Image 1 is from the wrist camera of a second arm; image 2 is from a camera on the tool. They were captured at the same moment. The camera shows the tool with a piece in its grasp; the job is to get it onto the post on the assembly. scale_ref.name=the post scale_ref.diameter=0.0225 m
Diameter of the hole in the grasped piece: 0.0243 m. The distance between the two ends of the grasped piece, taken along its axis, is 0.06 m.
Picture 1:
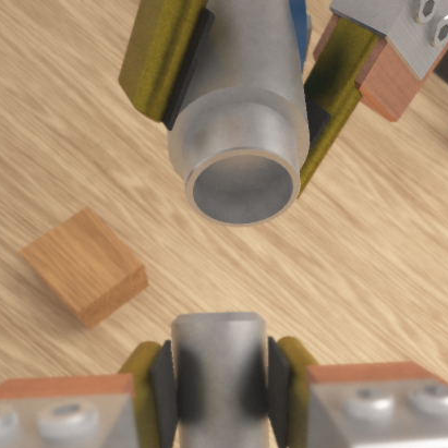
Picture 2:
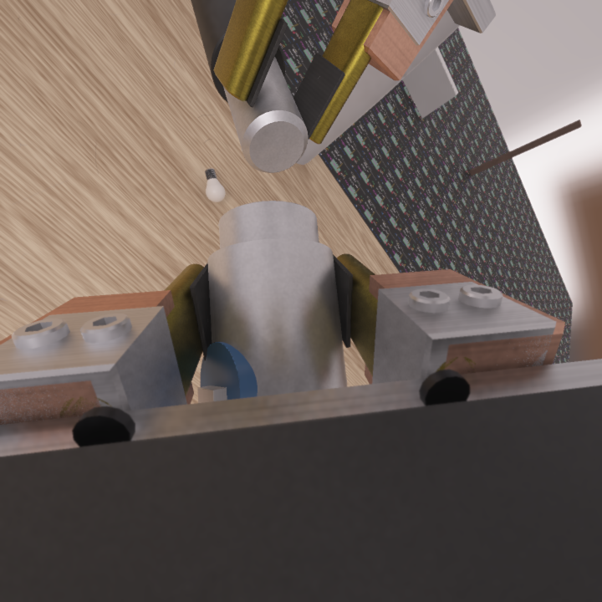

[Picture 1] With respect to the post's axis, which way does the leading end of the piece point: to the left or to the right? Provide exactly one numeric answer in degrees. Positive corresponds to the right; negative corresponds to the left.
2

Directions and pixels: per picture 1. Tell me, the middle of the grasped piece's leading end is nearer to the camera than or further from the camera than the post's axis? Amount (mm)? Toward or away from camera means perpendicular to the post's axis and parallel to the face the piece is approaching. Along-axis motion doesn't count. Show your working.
Picture 1: leading end at (243, 193), post at (218, 313)
Picture 2: leading end at (268, 223), post at (277, 148)
Let g be the gap along the axis, d the offset away from picture 1's camera, and s the offset to the right in picture 1
s ≈ 7.2 mm
In picture 1 it looks 28.4 mm out along the axis: 1.0 g - 0.04 d = 28.4
In picture 2 it looks -9.7 mm across the axis (right is positive): -0.81 d - 0.59 s = -9.7
Solving: g = 28.7 mm, d = 6.7 mm
Answer: further, 6.7 mm

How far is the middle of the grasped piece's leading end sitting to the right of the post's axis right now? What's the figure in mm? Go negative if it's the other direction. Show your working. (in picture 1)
Leading end at (243, 193), post at (218, 313)
Gap along the axis ≈ 28.6 mm
Pushed straight on, it lands at (247, 313)
Its miss has a component of 29.3 px to the right
Scale that way ≈ 4.05 px/mm
Offset = 29.3 / 4.05 = 7.2 mm
Answer: 7.2

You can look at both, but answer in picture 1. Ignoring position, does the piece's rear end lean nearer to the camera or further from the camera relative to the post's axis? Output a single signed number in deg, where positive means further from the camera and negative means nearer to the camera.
19
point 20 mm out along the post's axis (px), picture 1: (213, 224)
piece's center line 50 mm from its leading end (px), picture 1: (227, 21)
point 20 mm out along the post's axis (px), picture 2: (293, 193)
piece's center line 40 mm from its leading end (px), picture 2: (280, 364)
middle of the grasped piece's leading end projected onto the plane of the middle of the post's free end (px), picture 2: (248, 156)
